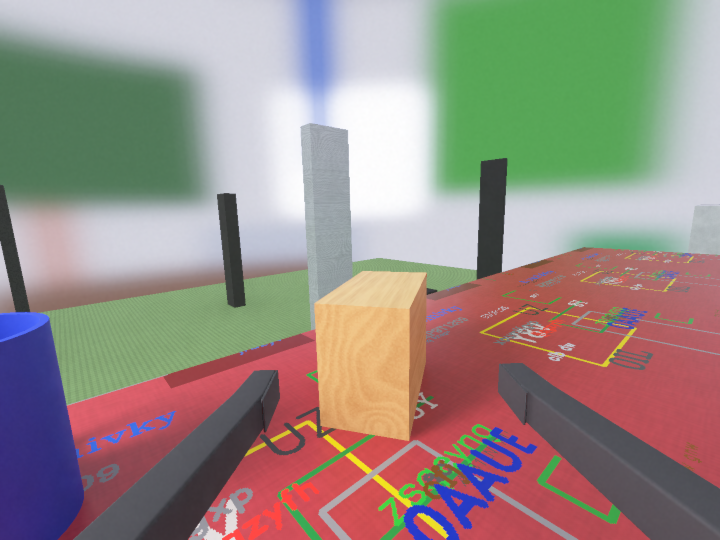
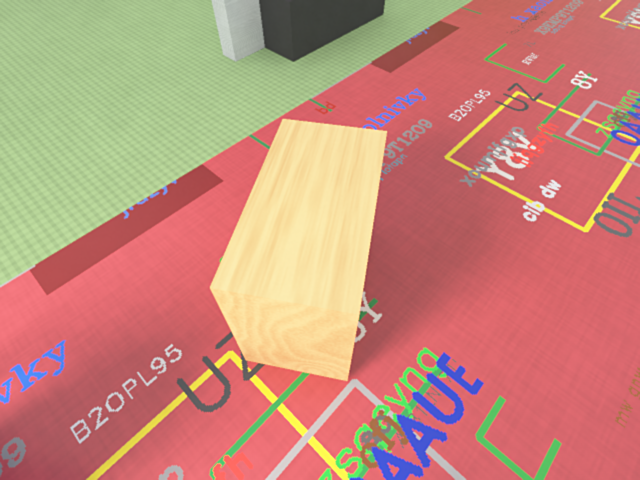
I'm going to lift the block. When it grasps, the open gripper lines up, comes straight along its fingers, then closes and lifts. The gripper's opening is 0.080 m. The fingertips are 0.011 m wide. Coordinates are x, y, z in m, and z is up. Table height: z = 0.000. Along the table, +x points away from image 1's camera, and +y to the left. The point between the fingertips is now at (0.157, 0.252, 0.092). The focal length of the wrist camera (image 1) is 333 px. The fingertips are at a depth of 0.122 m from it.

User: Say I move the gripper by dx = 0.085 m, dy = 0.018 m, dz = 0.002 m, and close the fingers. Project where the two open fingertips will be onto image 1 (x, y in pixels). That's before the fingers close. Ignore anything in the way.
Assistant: (282, 310) and (413, 306)

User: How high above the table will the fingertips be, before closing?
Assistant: 0.095 m

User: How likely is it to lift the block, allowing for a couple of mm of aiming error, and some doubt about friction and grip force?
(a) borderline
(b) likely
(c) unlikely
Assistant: c

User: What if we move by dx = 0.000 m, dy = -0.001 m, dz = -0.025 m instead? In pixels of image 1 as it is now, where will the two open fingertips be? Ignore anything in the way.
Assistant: (285, 445) and (496, 439)

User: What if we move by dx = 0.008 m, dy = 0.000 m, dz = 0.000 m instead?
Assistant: (284, 373) and (490, 367)

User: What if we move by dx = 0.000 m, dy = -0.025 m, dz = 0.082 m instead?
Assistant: (339, 144) and (588, 137)

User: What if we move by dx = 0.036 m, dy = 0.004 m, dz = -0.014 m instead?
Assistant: (290, 371) and (457, 367)

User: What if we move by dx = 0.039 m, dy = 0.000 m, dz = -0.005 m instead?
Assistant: (299, 352) and (465, 347)

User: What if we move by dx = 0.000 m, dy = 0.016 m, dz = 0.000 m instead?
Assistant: (236, 385) and (455, 378)

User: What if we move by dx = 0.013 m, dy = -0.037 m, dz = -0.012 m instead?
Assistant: (380, 393) and (575, 387)

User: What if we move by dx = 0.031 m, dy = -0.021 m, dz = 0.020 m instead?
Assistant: (340, 305) and (520, 300)
